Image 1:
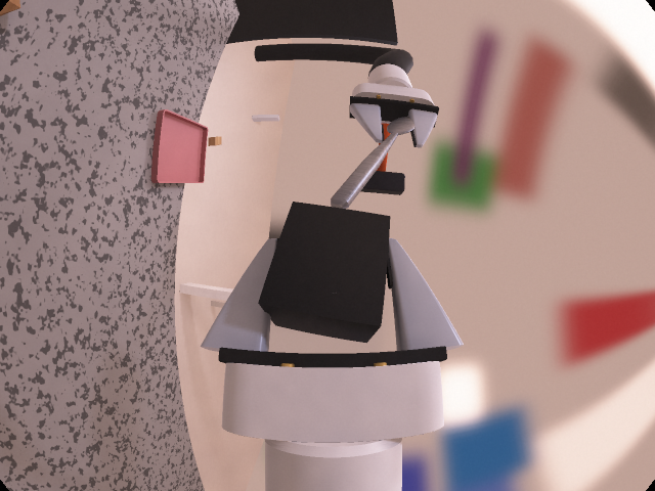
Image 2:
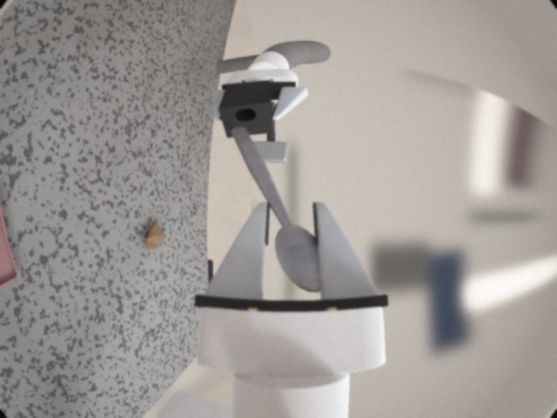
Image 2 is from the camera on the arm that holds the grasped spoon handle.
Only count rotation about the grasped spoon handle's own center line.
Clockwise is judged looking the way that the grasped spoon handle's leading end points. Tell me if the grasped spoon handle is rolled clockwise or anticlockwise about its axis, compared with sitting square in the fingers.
clockwise

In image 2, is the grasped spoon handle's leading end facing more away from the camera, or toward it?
away

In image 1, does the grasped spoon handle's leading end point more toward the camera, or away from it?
toward

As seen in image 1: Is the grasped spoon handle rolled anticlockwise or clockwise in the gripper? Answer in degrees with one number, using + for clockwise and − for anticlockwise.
-16

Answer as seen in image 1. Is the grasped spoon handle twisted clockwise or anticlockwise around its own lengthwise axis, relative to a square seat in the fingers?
anticlockwise
